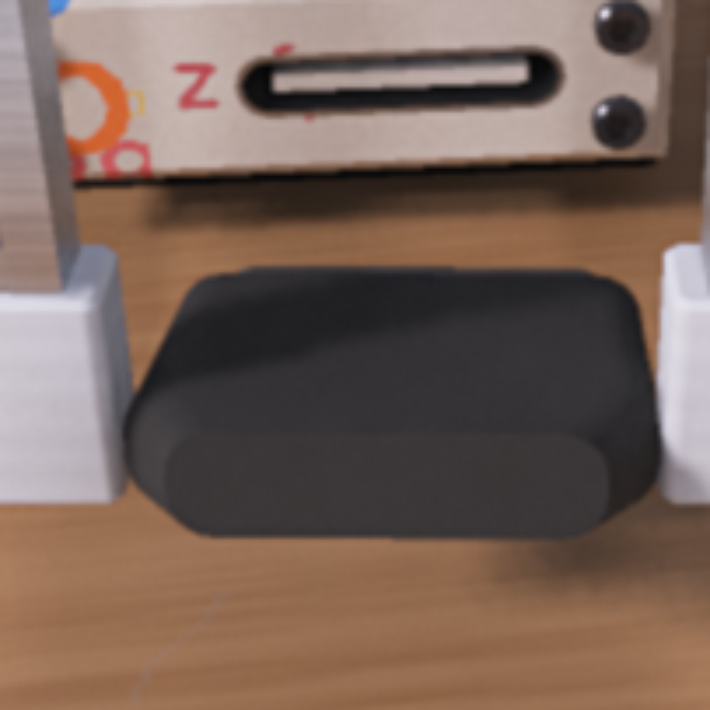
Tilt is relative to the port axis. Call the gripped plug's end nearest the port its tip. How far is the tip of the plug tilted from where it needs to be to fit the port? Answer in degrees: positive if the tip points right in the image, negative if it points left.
+4°
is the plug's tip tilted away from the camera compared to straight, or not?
yes
